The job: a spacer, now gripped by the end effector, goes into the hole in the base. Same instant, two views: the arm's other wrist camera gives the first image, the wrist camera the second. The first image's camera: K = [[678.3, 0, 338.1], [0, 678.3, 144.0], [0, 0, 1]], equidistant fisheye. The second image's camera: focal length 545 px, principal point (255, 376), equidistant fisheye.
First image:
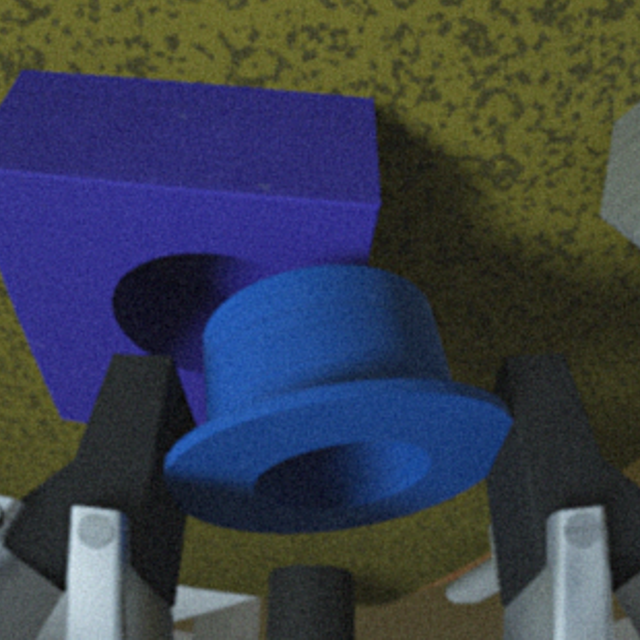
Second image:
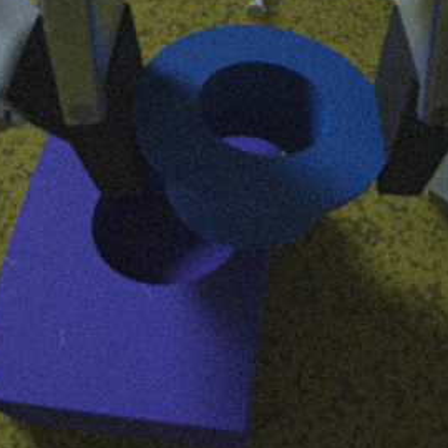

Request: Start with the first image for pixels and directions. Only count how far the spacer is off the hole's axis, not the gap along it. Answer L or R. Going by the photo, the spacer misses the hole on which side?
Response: R
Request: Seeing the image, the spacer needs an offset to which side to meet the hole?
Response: The left
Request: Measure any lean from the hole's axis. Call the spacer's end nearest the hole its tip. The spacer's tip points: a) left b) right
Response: a
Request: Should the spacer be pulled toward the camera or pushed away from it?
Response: pushed
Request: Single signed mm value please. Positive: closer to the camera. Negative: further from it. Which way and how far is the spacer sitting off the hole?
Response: 7.5
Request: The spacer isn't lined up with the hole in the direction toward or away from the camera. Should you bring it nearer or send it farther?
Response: Farther
